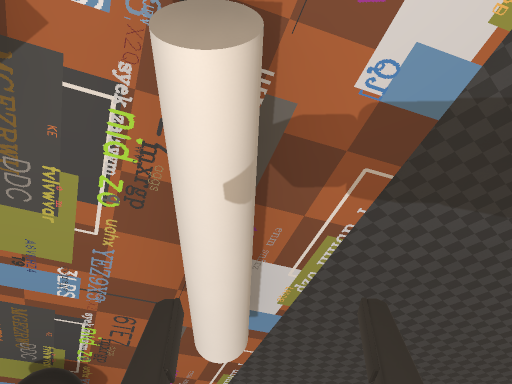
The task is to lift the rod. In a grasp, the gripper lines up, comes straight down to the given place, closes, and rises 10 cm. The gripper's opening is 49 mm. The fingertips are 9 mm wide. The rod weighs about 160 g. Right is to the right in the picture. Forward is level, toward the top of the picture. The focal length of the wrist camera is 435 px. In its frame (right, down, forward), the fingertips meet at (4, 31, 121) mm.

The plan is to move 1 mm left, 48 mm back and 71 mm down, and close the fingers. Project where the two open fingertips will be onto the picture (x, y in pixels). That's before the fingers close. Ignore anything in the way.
(212, 222) and (317, 222)

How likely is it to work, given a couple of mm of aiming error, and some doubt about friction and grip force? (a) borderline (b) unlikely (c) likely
b
